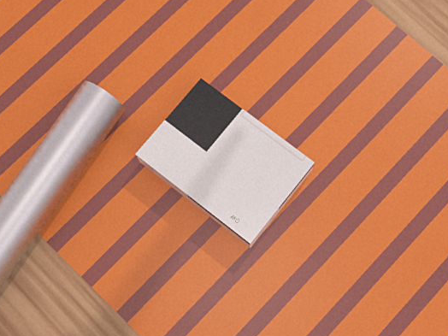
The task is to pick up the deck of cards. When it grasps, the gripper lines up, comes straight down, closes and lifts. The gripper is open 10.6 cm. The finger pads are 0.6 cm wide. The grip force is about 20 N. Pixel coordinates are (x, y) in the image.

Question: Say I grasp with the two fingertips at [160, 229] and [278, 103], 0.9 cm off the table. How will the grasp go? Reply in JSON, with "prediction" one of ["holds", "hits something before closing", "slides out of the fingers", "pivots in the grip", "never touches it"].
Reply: {"prediction": "holds"}
